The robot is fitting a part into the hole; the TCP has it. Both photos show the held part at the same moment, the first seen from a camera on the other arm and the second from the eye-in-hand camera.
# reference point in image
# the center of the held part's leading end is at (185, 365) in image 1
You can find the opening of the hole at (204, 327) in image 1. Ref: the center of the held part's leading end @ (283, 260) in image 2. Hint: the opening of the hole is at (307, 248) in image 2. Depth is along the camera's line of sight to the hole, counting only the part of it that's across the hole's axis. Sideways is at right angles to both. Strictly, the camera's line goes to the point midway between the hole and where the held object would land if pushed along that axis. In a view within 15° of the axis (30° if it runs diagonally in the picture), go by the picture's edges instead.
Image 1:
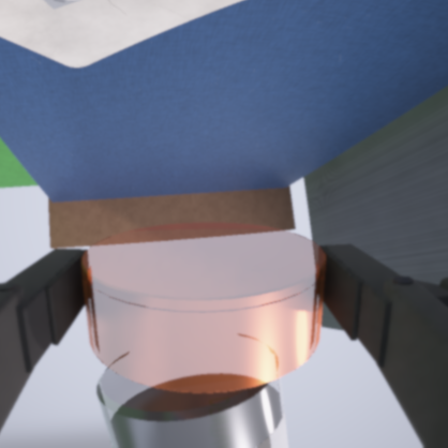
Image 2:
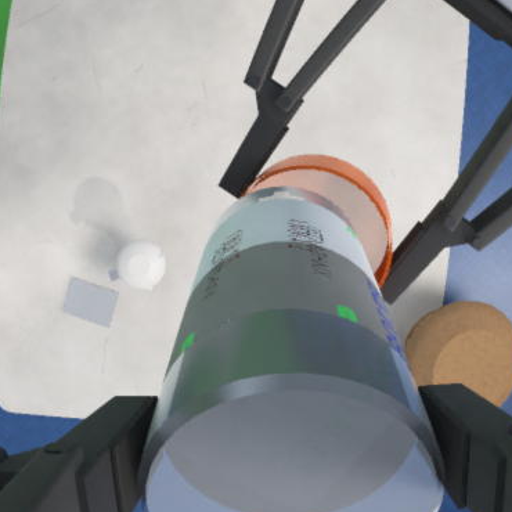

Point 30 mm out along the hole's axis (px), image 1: (205, 406)
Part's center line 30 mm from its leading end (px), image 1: (200, 438)
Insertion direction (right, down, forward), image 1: [-0.02, -0.99, -0.17]
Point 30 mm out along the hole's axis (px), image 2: (297, 276)
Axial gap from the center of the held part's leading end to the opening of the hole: 16.1 mm
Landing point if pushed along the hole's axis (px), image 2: (289, 246)
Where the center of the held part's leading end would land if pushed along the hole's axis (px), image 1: (183, 322)
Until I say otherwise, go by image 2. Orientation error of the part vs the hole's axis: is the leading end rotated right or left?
Left
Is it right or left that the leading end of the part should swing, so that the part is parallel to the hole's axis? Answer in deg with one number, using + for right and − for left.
9
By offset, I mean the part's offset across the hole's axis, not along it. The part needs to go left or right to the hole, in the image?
Right
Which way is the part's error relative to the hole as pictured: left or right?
Left
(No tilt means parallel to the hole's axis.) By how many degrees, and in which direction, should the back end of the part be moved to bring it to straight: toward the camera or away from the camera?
4°, away from the camera
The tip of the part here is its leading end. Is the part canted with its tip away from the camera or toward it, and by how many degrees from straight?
Tip away from the camera, 4°
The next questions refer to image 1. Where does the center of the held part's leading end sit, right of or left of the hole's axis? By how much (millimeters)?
Left, 6.3 mm
